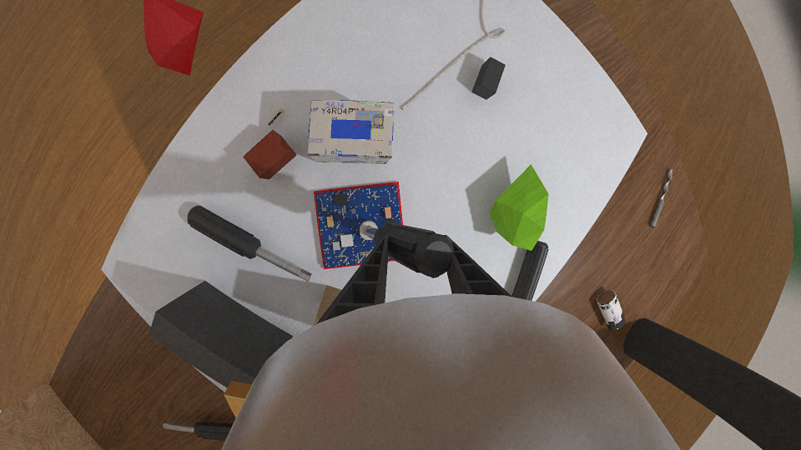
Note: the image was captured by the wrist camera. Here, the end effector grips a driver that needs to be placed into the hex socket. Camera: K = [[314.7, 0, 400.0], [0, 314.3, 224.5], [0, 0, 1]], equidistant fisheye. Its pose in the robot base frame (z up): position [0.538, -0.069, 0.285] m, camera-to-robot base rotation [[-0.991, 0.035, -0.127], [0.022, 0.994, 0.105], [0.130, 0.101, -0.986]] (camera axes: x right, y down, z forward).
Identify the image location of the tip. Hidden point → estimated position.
[368, 231]

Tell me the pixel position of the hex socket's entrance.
[368, 230]

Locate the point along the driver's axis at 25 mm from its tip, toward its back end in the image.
[375, 234]

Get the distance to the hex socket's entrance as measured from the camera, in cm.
26.6 cm

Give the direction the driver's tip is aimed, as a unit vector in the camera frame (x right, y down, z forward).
[-0.33, -0.07, 0.94]

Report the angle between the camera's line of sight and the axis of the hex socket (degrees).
7

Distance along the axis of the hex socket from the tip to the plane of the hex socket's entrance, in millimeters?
Hard to tell when looking along the axis: roughly 0 to 17 mm. A look from the side would help.

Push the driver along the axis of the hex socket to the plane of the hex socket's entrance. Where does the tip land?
[367, 231]

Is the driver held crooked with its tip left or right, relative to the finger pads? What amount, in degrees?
20° left

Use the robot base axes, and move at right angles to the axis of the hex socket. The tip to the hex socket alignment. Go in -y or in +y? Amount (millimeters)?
0 mm

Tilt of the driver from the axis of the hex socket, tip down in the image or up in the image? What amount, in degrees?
2° down

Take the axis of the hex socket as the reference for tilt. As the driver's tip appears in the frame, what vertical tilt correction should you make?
Tip tilted up

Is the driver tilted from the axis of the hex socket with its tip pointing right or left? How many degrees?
12° left

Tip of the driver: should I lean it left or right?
Right.

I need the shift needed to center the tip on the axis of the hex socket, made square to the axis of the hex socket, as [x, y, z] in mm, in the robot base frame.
[-0.8, -0.1, 0.0]

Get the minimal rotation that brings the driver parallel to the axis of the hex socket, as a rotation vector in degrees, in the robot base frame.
[-1, 12, 0]
